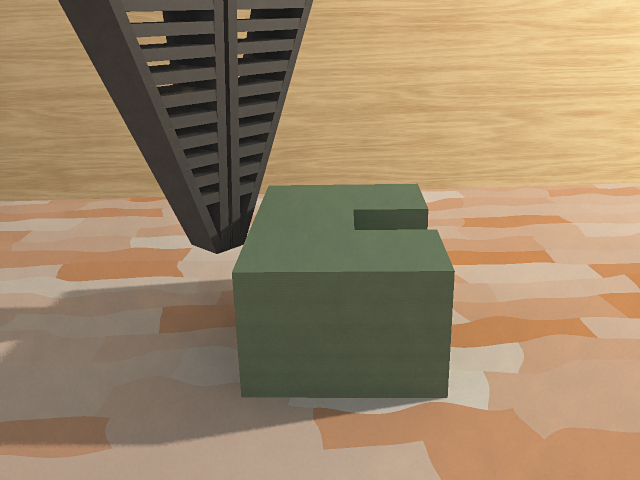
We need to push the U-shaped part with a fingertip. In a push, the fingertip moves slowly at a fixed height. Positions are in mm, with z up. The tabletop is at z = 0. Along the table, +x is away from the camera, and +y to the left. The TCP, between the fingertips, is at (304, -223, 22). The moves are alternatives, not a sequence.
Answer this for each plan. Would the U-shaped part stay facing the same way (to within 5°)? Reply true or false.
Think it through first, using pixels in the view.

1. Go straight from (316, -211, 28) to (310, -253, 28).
Center of mass: (337, 274)
Path: (188, 214) to (312, 217)
Looking along the push, its line passes 20 mm left of the center of mass.
Pushing on the left turns it clockwise.
Answer: false

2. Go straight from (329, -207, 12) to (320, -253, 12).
Center of mass: (337, 274)
Path: (186, 246) to (311, 252)
Looking along the push, its line passes 30 mm left of the center of mass.
Pushing on the left turns it clockwise.
Answer: false
